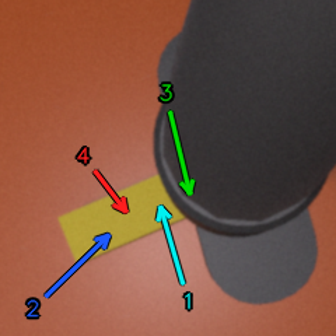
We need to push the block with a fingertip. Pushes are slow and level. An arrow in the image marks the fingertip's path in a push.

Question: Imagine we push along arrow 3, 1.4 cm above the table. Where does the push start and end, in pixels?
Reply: From (170, 112) to (189, 193)

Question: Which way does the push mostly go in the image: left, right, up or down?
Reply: down

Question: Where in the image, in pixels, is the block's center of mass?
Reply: (129, 215)

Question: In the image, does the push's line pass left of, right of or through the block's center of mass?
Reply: Right of it

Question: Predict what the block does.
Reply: It slides, and turns clockwise by about 25° (seen from above).
